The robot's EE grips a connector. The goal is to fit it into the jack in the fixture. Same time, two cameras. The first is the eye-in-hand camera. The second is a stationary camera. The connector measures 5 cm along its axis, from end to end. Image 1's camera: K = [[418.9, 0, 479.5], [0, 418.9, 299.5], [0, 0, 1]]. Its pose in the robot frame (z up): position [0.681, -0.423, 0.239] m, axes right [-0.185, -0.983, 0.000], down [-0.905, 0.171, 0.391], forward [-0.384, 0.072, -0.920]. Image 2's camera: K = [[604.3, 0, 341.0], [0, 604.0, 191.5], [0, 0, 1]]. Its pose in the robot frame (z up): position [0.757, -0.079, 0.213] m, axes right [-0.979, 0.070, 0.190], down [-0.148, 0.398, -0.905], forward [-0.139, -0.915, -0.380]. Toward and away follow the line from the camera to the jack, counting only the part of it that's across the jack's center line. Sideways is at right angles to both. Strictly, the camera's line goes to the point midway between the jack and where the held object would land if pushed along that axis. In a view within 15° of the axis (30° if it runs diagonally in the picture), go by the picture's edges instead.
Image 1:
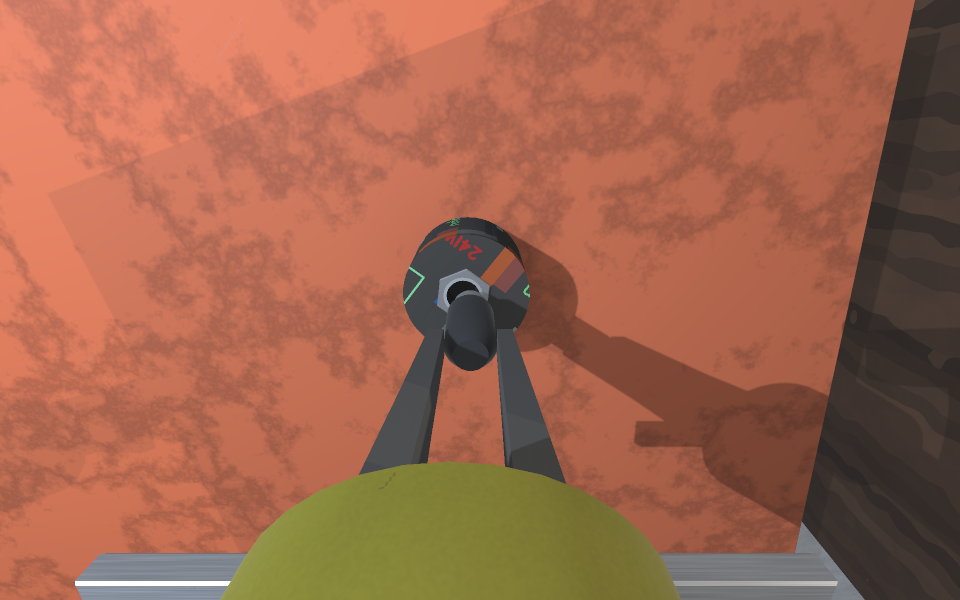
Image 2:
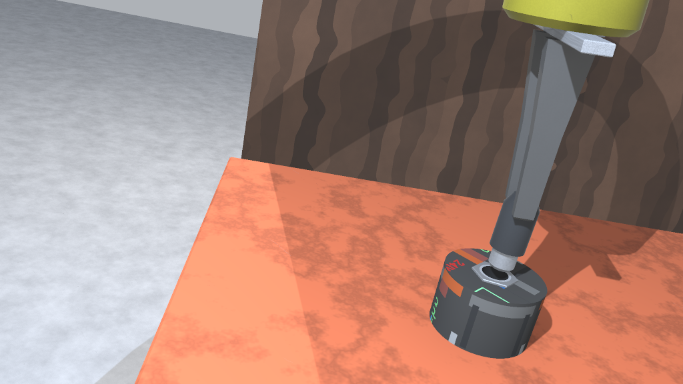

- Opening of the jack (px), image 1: (463, 296)
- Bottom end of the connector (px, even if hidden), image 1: (470, 303)
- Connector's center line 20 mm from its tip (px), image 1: (470, 321)
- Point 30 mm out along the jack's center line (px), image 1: (460, 322)
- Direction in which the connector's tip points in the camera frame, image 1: [-0.03, -0.41, 0.91]
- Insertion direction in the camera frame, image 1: [0.00, -0.39, 0.92]
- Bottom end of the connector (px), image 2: (500, 267)
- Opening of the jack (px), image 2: (495, 273)
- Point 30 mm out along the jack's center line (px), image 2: (509, 231)
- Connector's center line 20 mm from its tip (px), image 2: (510, 239)
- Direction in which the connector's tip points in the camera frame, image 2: [-0.22, 0.91, 0.36]
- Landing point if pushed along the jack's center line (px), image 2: (498, 271)
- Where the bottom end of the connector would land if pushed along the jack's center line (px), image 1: (470, 301)

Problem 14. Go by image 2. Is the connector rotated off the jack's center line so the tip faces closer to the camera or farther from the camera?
Closer

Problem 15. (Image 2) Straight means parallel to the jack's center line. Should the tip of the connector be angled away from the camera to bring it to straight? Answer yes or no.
yes

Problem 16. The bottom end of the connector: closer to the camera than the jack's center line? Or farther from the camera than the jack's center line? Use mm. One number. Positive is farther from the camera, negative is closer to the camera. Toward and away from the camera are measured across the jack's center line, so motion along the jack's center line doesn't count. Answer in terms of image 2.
4.1

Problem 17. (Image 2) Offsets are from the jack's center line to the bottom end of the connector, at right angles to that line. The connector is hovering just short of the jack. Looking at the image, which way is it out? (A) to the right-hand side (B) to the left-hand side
A

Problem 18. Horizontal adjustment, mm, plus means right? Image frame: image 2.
-1.6 mm
